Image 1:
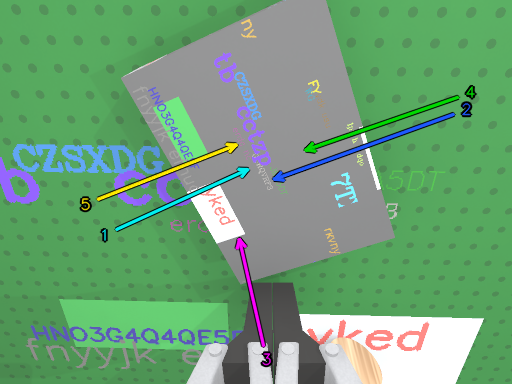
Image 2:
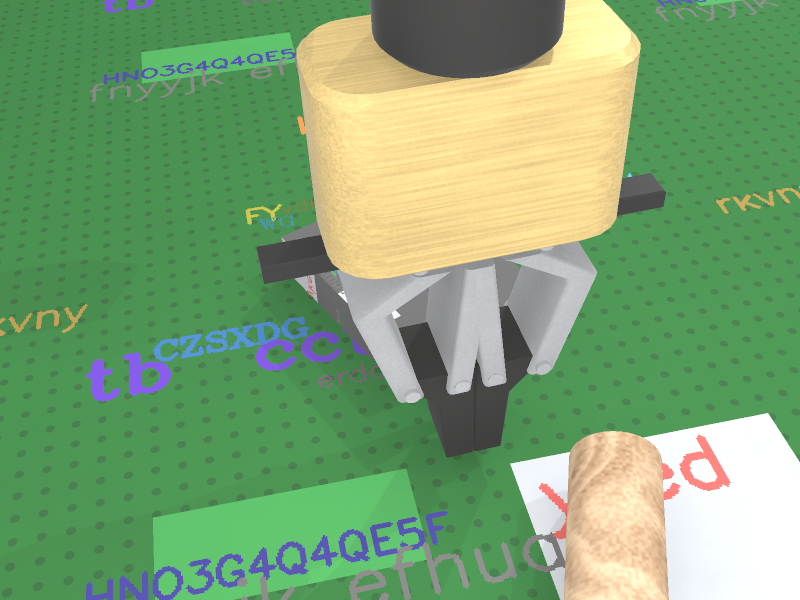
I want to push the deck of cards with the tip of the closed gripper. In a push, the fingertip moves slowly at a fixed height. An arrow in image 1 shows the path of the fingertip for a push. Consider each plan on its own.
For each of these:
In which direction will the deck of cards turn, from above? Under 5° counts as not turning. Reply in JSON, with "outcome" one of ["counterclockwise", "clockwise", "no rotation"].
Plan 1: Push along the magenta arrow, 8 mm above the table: {"outcome": "clockwise"}
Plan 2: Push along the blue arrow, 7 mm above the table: {"outcome": "clockwise"}
